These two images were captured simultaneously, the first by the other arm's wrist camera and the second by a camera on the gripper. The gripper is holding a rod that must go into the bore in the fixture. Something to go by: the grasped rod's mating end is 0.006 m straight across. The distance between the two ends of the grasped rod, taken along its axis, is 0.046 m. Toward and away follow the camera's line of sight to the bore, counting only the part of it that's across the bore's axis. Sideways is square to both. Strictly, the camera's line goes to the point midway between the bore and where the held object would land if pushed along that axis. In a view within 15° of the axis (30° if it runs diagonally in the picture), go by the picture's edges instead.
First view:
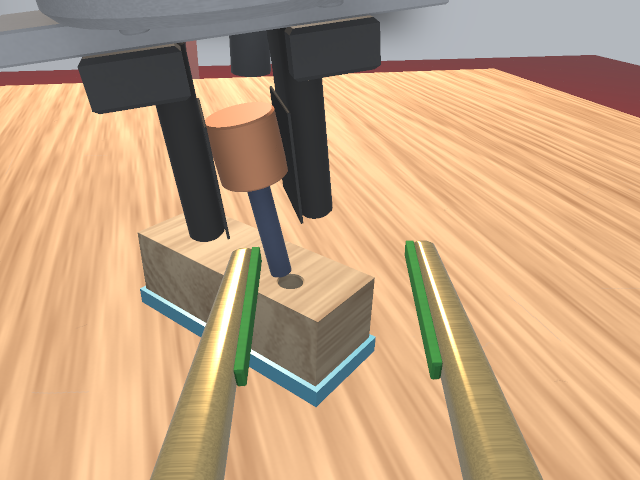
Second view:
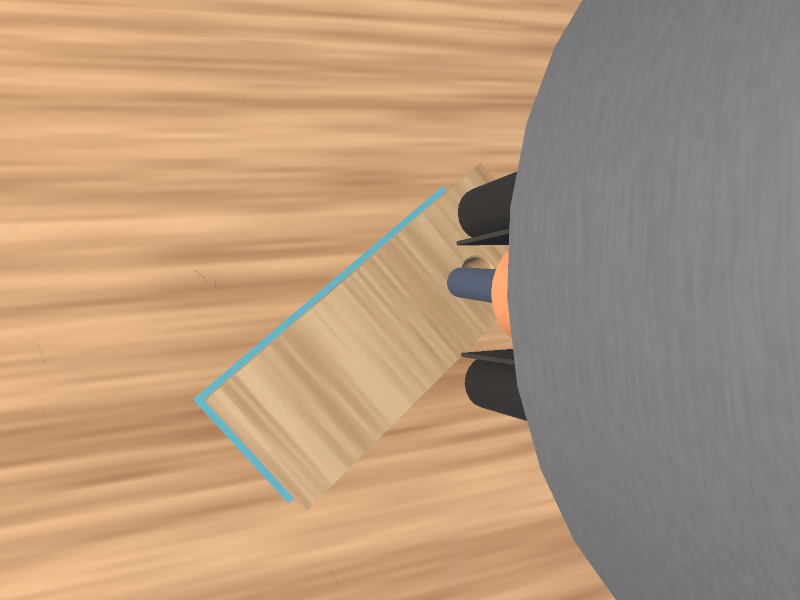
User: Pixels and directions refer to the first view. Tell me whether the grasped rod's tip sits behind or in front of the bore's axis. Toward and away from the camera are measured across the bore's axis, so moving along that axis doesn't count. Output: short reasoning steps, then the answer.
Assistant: The first view: tip at (281, 271), bore at (290, 281)
The second view: tip at (460, 282), bore at (478, 273)
Let g be the gap along the axis, d the offset away from the first view's camera, and s the offset to the right in the first view
s ≈ -2.6 mm
In the first view it looks 2.8 mm out along the axis: 0.83 g + 0.55 d + 0.01 s = 2.8
In the second view it looks -3.8 mm out along the axis: 0.47 g - 0.76 d + 0.46 s = -3.8
Solving: g = 0.8 mm, d = 3.9 mm
Final answer: Behind
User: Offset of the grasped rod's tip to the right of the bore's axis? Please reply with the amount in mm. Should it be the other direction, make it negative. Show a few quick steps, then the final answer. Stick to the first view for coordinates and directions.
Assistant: Tip at (281, 271), bore at (290, 281)
Gap along the axis ≈ 0.8 mm
Pushed straight in, it lands at (281, 273)
Its miss has a component of 9.5 px to the left
Scale that way ≈ 3.61 px/mm
Offset = 9.5 / 3.61 = 2.6 mm
Final answer: -2.6
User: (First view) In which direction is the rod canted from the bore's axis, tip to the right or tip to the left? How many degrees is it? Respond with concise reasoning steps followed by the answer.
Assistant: Tip at (281, 271)
30 mm back along its center line: (254, 174)
If it were straight, that would be at (280, 170)
The difference has a component of 25.6 px to the left
At about 4.0 px/mm, that's 25.6 / 4.0 = 6.4 mm
Its back end leans asin(6.4 / 30) = 12° that way, so its tip points to the right
Final answer: Right, 12 degrees
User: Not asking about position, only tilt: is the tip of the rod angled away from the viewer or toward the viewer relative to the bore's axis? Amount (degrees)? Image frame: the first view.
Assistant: Away, 2 degrees
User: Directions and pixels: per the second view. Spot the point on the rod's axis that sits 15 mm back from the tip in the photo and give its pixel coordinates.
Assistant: (496, 286)
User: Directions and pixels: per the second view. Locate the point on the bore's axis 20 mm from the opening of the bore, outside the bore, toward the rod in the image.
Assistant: (528, 252)
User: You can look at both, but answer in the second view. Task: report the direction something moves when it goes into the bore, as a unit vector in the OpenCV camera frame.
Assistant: [-0.31, 0.13, 0.94]
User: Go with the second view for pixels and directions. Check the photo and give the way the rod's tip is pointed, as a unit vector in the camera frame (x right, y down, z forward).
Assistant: [-0.32, -0.08, 0.95]
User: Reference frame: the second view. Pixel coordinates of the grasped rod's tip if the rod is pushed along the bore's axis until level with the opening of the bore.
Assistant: (459, 283)
